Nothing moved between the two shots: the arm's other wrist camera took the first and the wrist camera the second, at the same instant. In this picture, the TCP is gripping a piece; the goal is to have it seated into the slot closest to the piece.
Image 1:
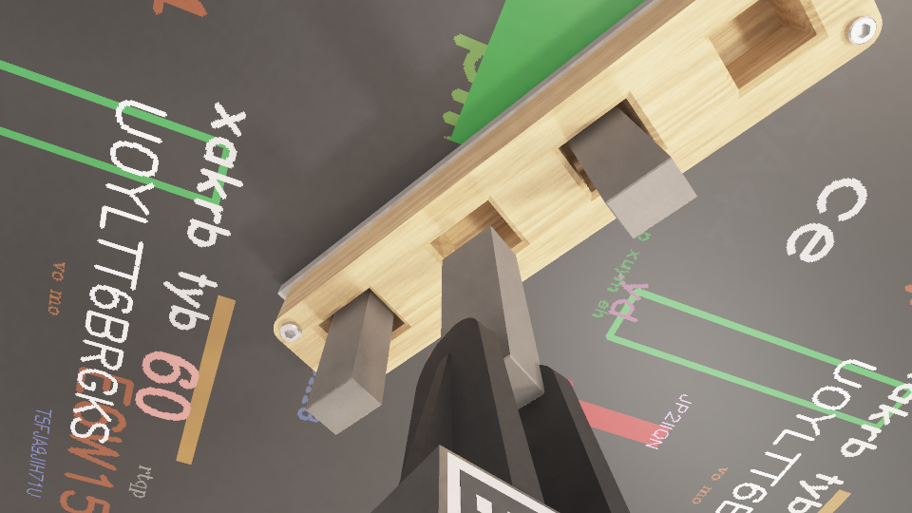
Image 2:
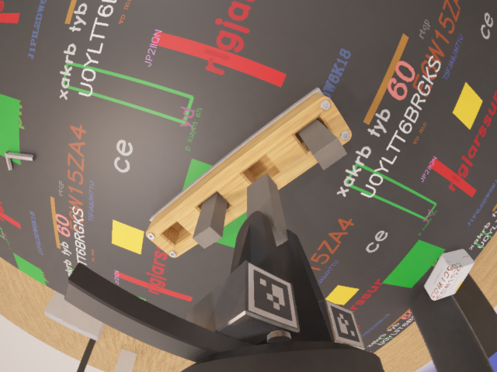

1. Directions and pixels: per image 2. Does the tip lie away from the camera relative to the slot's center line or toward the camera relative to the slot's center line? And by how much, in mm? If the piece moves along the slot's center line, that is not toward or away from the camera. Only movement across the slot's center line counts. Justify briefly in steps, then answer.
Image 2: tip at [262, 185], slot at [261, 173]
Image 1: tip at [478, 257], slot at [476, 244]
Let g be the gap along the axis, d the offset away from image 2's camera, and s the offset to the right in image 2
s ≈ -0.4 mm
In image 2 it looks 8.2 mm out along the axis: 0.42 g + 0.91 d = 8.2
In image 1 it looks 3.4 mm out along the axis: 0.44 g - 0.9 d - 0.01 s = 3.4
Solving: g = 13.5 mm, d = 2.8 mm
So: away, 2.8 mm

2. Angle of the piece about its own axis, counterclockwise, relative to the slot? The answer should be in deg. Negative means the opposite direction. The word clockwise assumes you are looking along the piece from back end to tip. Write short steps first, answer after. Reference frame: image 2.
Across its tip, its midline runs from [252, 192] to [271, 178]
Matched to the slot, that would run from [252, 192] to [271, 178]
So it's rolled about 0°
So: 0

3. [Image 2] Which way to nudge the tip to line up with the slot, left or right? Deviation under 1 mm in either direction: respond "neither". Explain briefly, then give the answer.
Tip at [262, 185], slot at [261, 173]
Gap along the axis ≈ 13.5 mm
Pushed straight in, it lands at [261, 176]
Its miss has a component of 0.5 px left
Scale that way ≈ 1.44 px/mm
Offset = 0.5 / 1.44 = 0.3 mm
So: neither

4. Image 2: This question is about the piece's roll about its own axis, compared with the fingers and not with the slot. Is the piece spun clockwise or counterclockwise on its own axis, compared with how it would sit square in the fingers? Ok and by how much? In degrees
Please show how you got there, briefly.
Across its tip, its midline runs from [252, 192] to [271, 178]
Square in the fingers, that would run from [254, 194] to [269, 177]
So it's rolled about 14° clockwise
So: clockwise, 14 deg

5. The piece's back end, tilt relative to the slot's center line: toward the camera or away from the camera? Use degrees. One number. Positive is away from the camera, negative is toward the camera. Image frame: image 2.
0
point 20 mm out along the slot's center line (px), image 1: [479, 278]
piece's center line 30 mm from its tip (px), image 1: [485, 319]
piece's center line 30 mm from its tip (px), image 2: [264, 211]
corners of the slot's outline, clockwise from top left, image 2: [242, 173], [266, 155], [280, 172], [256, 189]
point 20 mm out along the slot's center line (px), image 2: [262, 186]
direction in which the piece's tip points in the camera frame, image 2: [0.00, -0.46, 0.89]
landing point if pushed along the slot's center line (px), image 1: [476, 235]
